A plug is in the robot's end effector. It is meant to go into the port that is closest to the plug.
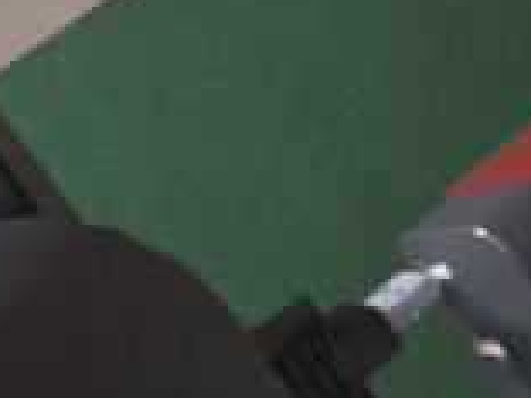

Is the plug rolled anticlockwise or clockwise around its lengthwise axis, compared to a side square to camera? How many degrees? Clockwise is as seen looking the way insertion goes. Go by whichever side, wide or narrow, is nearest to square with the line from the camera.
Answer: Clockwise, 18.6°
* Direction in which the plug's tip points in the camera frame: [0.76, -0.61, 0.22]
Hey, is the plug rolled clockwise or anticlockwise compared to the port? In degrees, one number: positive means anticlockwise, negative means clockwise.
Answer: -4.7
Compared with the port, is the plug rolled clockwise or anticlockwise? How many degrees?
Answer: Clockwise, 4.7°
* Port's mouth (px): (435, 272)
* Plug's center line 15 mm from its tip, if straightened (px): (358, 332)
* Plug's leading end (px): (422, 282)
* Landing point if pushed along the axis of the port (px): (432, 274)
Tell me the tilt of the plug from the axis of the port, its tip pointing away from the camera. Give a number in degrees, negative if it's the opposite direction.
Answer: +3.0
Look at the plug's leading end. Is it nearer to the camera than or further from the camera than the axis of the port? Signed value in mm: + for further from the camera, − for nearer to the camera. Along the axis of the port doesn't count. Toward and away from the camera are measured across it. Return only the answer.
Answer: +2.0
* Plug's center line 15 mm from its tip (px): (360, 333)
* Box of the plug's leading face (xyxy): [401, 271, 445, 293]
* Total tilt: 3.2°
